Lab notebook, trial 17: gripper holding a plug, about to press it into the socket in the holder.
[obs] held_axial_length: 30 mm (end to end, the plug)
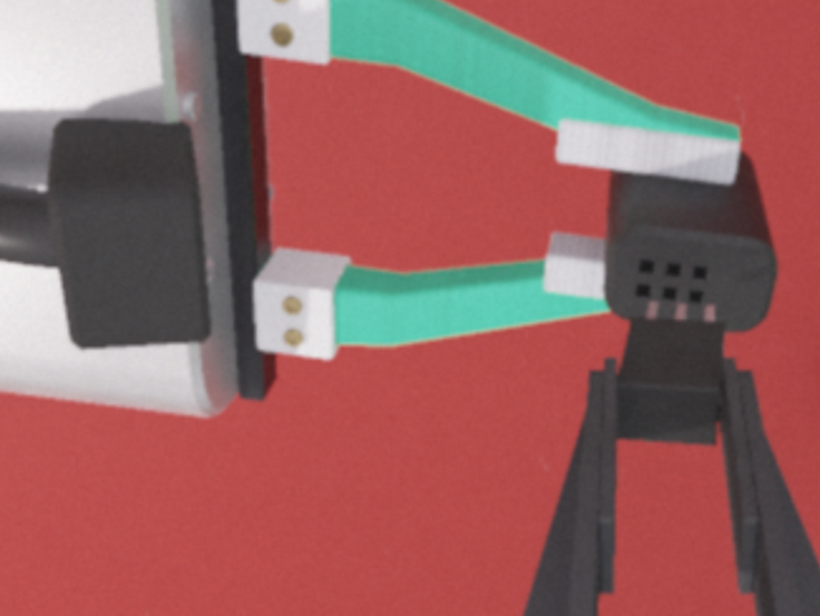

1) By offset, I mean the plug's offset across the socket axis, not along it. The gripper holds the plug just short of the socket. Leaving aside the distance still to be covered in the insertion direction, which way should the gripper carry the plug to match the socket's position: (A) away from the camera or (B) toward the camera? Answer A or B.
B
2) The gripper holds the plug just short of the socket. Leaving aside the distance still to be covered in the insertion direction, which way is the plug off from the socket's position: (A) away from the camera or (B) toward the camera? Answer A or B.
A
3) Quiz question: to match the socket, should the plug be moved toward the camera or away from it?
Toward it
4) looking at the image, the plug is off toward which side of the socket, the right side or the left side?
the right side
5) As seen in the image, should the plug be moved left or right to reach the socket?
Left
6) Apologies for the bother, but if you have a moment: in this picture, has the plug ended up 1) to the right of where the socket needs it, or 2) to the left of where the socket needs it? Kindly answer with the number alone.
1
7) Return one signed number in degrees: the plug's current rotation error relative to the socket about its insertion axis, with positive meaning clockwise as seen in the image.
-7
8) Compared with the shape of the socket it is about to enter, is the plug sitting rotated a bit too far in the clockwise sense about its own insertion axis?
No
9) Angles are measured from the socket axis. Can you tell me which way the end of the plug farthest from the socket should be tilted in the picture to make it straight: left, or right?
Right
